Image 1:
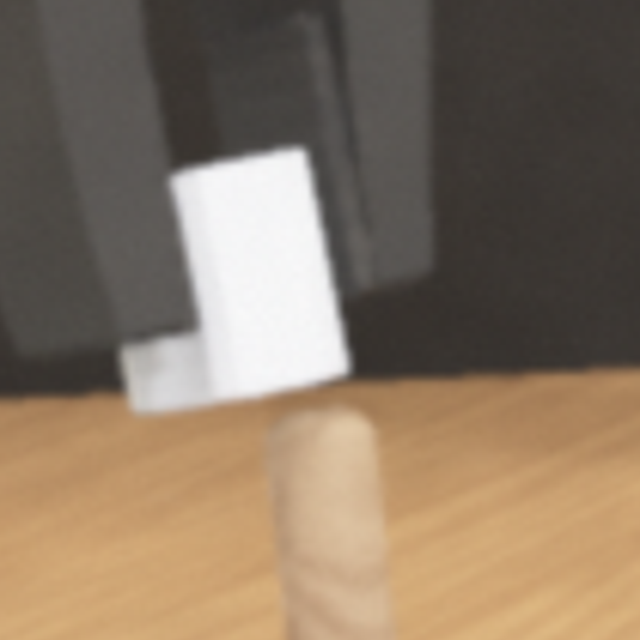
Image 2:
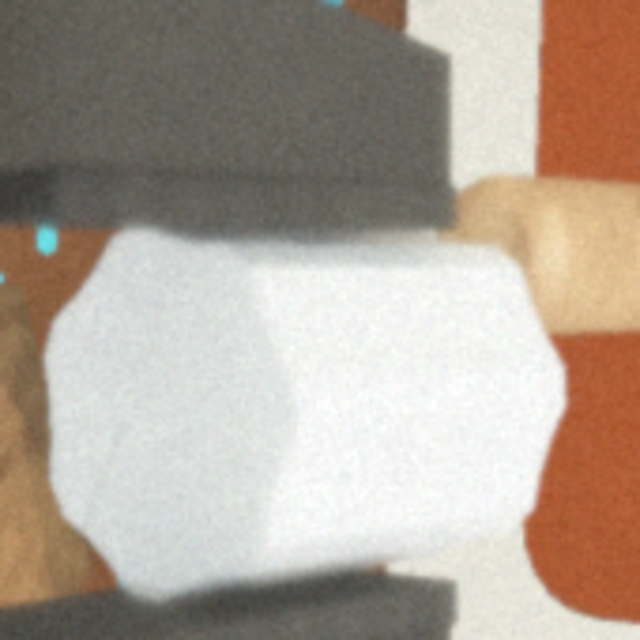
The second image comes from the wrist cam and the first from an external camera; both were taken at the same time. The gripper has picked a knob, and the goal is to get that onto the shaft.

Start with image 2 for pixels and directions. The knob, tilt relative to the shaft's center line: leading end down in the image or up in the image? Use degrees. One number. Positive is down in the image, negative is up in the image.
0

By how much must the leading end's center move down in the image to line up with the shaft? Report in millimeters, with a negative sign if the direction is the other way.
-7.2

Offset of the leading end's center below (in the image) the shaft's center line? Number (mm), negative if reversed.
7.2

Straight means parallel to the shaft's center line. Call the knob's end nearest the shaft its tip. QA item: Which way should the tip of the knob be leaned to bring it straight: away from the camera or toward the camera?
The tip should be leaned 7° away from the camera.

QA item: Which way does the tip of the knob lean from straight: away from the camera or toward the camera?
The tip leans 7° toward the camera.

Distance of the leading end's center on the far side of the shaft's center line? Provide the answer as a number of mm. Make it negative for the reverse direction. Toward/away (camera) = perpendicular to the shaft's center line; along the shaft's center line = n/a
1.2

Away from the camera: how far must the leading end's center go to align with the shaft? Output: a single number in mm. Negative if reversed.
-1.2
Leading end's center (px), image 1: [239, 394]
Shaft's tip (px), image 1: [316, 414]
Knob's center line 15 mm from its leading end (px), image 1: [202, 209]
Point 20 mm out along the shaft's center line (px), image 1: [289, 168]
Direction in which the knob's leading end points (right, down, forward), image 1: [0.20, 0.98, -0.01]
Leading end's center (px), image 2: [440, 391]
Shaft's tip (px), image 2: [485, 254]
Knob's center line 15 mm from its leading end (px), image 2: [216, 408]
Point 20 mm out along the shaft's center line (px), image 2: [228, 249]
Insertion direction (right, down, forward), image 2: [0.43, 0.01, 0.90]
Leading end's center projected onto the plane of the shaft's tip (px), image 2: [471, 388]
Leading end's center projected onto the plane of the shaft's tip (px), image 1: [243, 429]

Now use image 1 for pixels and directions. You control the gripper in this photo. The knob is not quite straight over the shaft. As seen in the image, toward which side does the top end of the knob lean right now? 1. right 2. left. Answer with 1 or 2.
2
